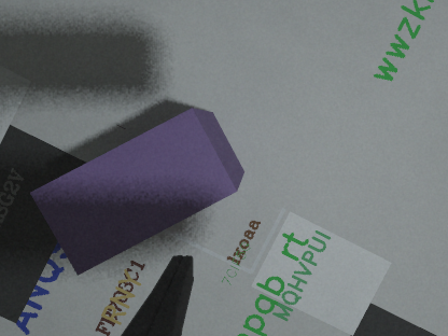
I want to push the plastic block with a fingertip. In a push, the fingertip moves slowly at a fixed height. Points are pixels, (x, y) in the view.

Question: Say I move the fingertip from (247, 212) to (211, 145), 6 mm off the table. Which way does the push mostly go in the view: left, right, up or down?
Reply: up

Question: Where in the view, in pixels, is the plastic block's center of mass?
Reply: (156, 180)

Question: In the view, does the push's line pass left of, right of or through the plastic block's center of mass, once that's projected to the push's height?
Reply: Right of it

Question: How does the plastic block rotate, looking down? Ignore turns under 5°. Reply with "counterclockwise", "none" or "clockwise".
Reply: counterclockwise
